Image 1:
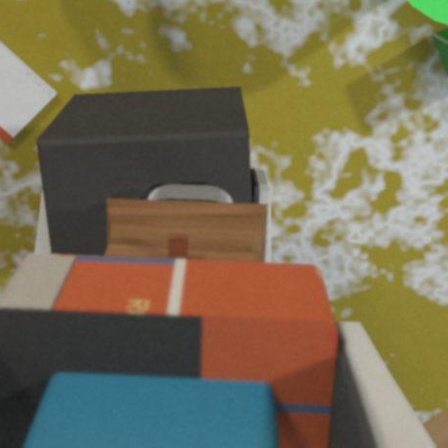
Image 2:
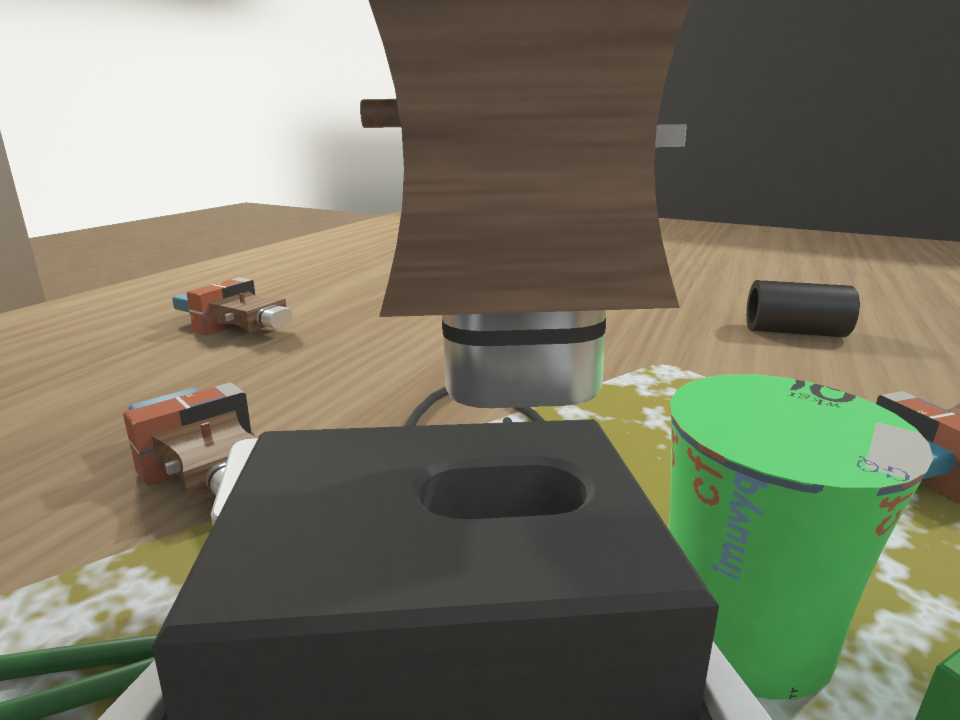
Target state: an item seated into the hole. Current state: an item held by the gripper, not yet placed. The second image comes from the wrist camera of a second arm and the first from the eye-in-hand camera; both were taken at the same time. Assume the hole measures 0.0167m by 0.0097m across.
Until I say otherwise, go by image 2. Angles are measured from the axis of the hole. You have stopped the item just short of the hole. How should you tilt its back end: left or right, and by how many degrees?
Right, 2°

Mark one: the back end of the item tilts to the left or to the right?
left

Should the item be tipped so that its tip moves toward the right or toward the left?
Its tip should move toward the left.

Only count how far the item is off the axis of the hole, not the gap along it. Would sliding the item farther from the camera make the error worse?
Yes

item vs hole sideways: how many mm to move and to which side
1.7 mm, left

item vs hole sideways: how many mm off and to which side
1.7 mm, right

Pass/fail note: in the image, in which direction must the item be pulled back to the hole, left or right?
Left

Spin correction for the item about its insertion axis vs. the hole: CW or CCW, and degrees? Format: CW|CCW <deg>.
CCW 4
